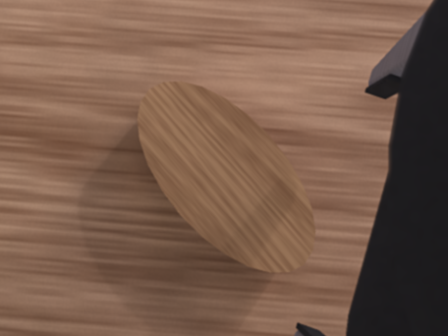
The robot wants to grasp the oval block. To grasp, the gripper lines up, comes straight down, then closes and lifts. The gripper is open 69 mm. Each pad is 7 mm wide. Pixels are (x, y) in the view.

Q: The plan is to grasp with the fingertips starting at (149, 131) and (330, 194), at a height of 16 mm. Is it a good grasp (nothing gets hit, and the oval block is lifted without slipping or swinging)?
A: No.
